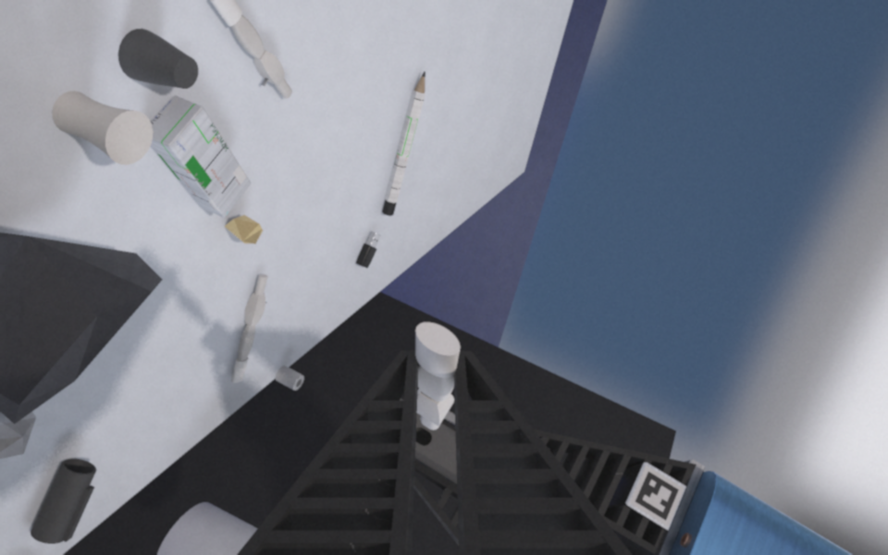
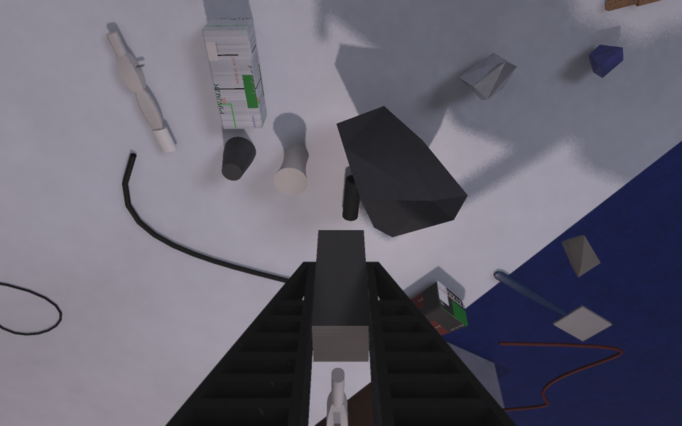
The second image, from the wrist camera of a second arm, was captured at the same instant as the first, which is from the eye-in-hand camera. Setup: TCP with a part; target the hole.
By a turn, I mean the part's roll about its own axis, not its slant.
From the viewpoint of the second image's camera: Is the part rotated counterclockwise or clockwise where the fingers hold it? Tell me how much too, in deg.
Counterclockwise, 32 degrees
